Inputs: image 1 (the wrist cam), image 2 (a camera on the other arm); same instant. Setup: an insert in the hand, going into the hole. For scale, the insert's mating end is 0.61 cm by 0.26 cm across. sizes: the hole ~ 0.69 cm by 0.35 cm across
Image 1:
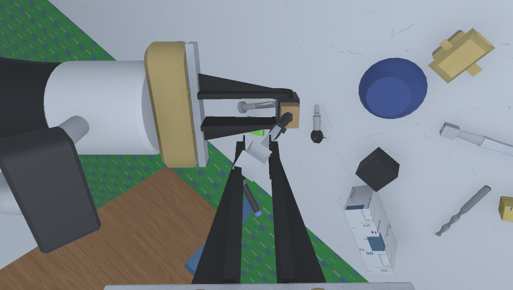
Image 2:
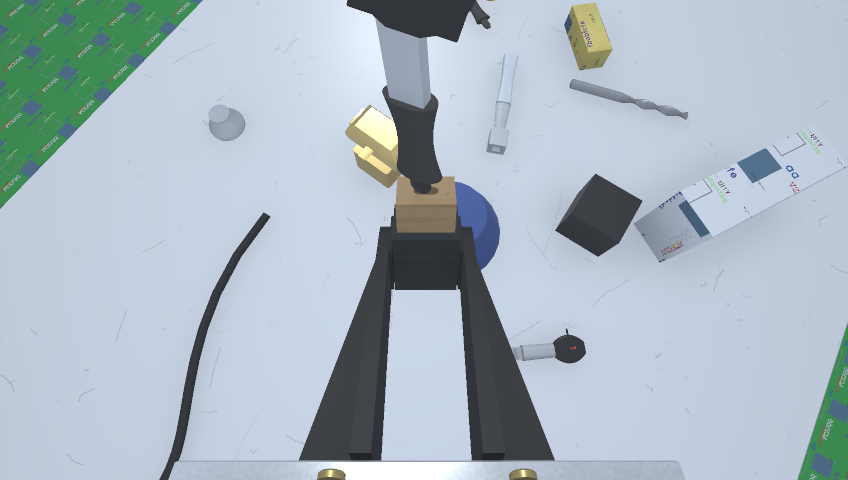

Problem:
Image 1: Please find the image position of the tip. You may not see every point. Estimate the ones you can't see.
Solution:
[287, 116]
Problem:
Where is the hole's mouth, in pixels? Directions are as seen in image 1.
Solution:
[290, 117]
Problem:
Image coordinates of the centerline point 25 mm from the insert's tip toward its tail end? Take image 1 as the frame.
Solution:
[279, 127]
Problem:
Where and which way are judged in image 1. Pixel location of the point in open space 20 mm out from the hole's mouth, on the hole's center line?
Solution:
[293, 128]
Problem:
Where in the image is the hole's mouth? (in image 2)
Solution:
[426, 190]
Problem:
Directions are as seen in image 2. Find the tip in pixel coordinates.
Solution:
[421, 190]
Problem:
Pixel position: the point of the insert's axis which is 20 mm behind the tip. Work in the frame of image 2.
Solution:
[415, 143]
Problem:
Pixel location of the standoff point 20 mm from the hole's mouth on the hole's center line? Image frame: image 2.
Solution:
[426, 126]
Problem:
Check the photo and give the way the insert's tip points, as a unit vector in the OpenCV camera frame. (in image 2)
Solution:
[0.07, 0.47, 0.88]
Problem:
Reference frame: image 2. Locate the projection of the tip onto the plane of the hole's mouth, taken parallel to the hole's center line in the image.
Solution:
[421, 194]
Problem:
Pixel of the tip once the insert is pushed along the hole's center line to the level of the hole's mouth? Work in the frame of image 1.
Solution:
[287, 116]
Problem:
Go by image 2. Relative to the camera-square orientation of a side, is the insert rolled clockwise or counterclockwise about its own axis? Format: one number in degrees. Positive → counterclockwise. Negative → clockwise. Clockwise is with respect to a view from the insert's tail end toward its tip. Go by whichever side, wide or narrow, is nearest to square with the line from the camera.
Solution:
-34.0
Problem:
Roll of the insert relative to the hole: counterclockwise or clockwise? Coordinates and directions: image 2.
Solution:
Clockwise
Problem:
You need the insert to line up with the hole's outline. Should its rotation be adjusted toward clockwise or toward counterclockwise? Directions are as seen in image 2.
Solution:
It should be adjusted toward counterclockwise.
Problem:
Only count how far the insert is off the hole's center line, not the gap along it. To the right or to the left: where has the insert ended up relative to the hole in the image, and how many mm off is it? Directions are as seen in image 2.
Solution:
To the left, 1.2 mm
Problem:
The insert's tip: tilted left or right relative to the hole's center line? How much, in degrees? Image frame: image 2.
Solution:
Right, 3.8°
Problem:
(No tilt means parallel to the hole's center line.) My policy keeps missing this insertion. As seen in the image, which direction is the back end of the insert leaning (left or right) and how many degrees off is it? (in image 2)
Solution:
Left, 3.8 degrees
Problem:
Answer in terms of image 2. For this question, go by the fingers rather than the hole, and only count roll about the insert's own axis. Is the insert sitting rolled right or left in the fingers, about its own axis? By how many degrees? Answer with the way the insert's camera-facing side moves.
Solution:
Left, 29.2°
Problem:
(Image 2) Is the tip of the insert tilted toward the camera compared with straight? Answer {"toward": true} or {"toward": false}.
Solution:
{"toward": false}
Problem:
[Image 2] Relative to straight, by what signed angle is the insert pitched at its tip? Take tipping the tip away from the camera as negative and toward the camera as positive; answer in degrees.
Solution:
-18.5°
